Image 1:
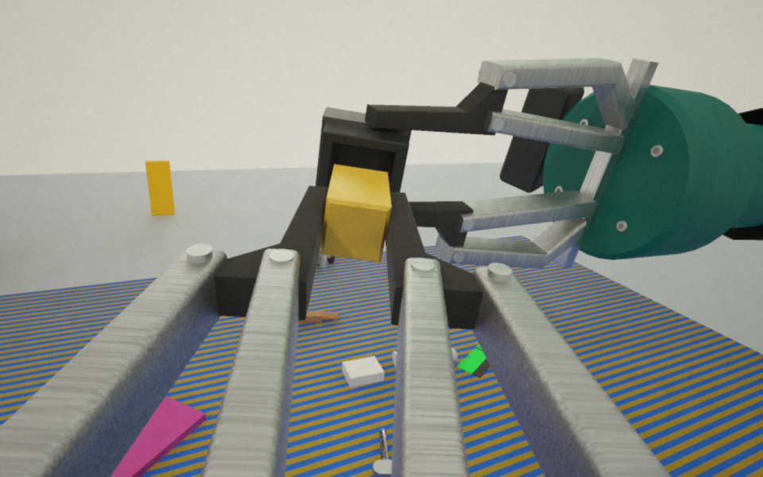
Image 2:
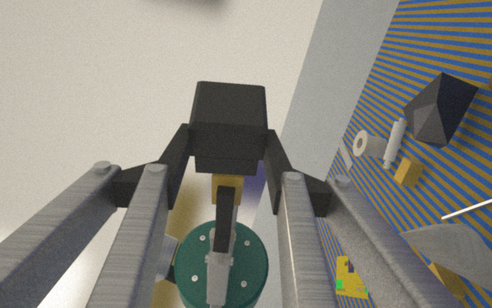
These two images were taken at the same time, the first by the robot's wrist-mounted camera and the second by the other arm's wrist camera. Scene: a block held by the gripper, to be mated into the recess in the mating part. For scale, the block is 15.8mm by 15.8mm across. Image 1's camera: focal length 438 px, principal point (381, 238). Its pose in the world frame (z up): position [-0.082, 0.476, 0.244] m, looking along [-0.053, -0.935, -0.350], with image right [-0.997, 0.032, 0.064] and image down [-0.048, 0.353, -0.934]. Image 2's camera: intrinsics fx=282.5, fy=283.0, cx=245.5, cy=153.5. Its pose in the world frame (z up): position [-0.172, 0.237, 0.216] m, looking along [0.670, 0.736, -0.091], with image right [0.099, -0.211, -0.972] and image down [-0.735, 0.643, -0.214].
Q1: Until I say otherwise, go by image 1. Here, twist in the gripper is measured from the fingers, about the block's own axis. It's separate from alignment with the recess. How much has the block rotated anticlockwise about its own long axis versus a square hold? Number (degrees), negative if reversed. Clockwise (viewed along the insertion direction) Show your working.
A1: Across its tip, its midline runs from (334, 188) to (380, 195)
Square in the fingers, that would run from (334, 190) to (380, 193)
So it's rolled about 4° clockwise
Final answer: -4
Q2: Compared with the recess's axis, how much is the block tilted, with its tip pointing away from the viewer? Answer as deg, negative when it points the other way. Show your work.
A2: If it were straight, the block would be seen about 22° from end-on
It's seen about 22° from end-on
Its tail end leans 22 - 22 = 0°
Final answer: 0
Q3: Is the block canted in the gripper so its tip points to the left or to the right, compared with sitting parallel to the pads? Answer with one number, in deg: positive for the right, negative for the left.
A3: 0
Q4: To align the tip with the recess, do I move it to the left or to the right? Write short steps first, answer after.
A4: Tip at (357, 192), recess at (360, 179)
Gap along the axis ≈ 8.6 mm
Pushed straight in, it lands at (358, 182)
Its miss has a component of 2.2 px to the left
Scale that way ≈ 3.12 px/mm
Offset = 2.2 / 3.12 = 0.7 mm
Final answer: Right
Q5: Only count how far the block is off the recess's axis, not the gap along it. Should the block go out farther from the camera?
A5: No
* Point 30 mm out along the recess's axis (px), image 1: (358, 218)
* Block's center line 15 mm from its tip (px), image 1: (356, 212)
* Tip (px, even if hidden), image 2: (228, 163)
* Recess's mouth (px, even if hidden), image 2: (227, 152)
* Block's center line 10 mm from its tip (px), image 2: (227, 175)
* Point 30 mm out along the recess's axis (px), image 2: (224, 188)
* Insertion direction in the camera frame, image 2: [0.09, -0.66, -0.74]
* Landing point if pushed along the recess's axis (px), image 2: (229, 151)
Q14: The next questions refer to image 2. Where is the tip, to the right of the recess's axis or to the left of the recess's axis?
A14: Right
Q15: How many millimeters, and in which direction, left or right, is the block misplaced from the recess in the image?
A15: 1.1 mm, right
